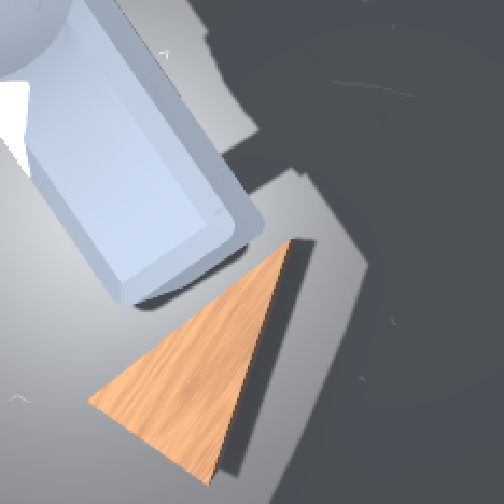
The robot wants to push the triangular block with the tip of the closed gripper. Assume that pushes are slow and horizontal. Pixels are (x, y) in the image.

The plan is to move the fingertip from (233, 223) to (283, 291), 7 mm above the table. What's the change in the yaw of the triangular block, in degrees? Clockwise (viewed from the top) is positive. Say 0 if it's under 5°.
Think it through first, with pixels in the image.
In the image, it goes mostly down.
The center of mass is at (201, 370).
The push's line passes right of the center of mass.
Pushing down, right of the center of mass, turns it clockwise.
Answer: 28
